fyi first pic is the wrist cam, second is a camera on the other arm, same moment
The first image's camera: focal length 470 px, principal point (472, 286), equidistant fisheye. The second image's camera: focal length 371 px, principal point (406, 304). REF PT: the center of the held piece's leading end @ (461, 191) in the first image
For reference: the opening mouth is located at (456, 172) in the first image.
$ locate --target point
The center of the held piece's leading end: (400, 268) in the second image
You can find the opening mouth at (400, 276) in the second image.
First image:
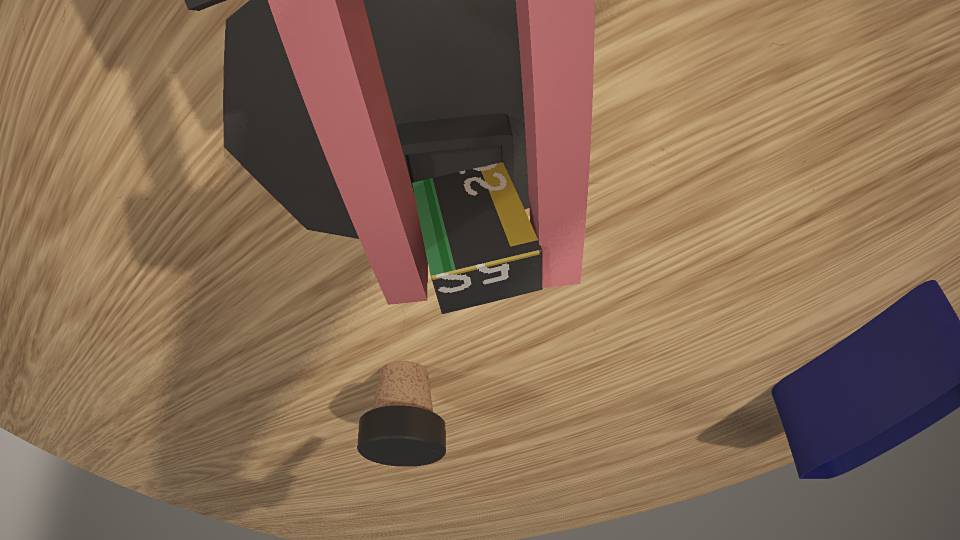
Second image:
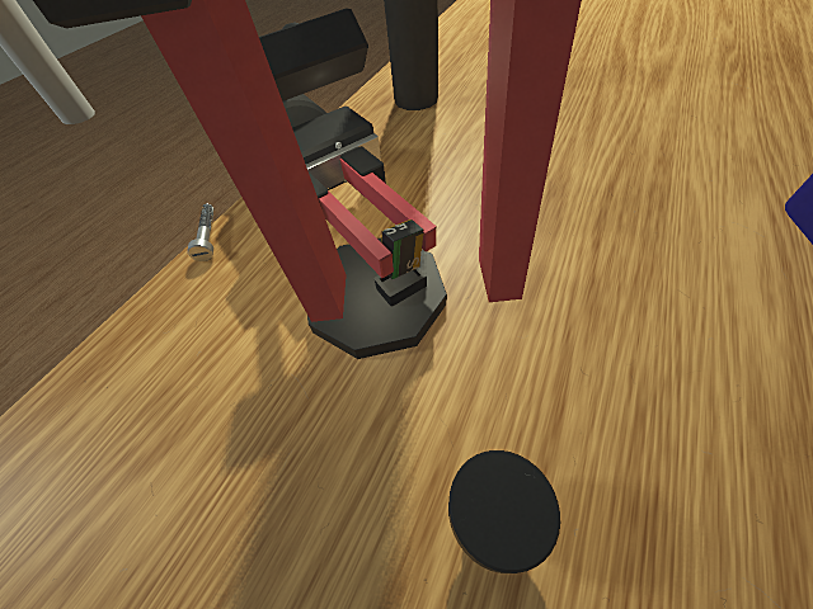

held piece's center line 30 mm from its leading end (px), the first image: (488, 277)
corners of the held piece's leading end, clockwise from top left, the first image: (412, 182), (502, 161), (506, 200), (422, 219)
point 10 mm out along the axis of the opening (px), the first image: (456, 196)
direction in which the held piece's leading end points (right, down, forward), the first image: [-0.21, -0.74, 0.64]
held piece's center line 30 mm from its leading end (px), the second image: (402, 232)
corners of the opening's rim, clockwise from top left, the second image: (379, 278), (408, 262), (421, 274), (390, 292)
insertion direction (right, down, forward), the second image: [0.07, 0.59, 0.80]
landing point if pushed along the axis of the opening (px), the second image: (401, 276)
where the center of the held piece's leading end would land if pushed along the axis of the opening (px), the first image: (460, 172)
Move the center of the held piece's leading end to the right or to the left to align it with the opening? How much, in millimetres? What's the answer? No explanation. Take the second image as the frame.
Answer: left, 1 mm
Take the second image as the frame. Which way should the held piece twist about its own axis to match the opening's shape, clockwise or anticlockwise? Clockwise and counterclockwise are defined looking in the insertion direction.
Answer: clockwise
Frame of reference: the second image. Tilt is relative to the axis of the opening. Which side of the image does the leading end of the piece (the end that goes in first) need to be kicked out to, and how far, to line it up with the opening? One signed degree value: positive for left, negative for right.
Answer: -8.4°
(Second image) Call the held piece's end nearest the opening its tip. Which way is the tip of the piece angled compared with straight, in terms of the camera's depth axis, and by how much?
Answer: Toward the camera, 4.6°
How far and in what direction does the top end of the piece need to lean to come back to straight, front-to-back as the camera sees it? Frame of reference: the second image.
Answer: 4.6° toward the camera
